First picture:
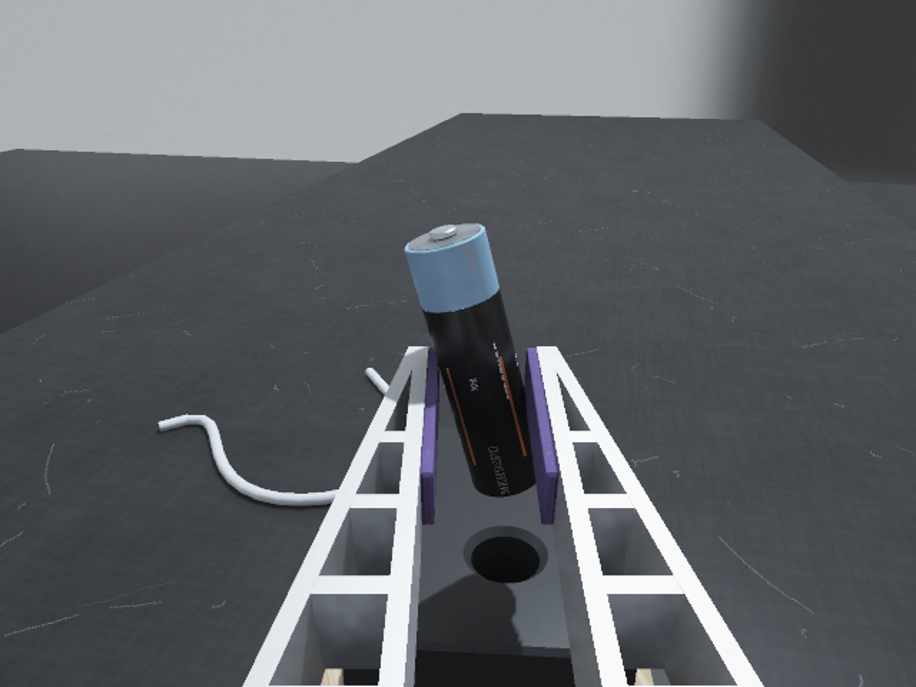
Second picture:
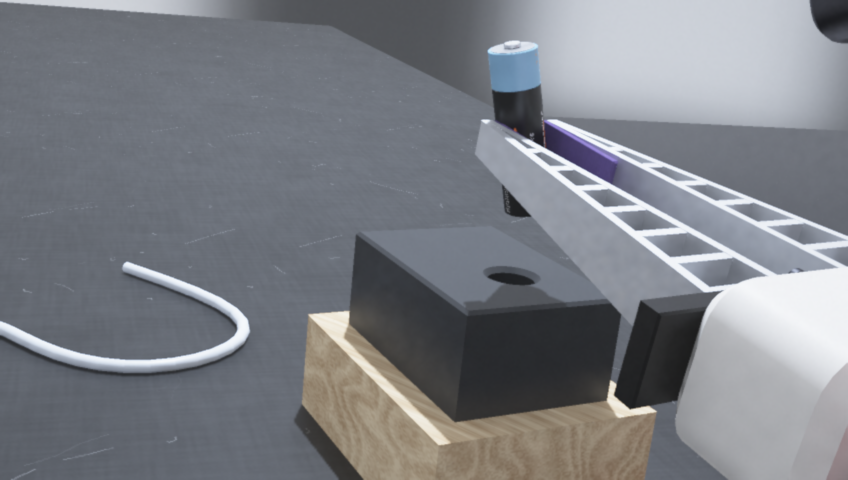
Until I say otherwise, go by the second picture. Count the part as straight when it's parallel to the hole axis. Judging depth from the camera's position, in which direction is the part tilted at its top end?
Toward the camera's position
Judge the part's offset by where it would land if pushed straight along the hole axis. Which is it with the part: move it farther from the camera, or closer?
Move it farther from the camera, 3 mm.
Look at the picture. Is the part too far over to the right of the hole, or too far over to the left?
right
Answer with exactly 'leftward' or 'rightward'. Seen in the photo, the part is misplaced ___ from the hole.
rightward
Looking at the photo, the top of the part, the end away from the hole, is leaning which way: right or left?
left
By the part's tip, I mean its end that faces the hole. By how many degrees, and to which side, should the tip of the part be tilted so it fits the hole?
12° to the left
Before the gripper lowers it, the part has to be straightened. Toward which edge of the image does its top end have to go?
Right
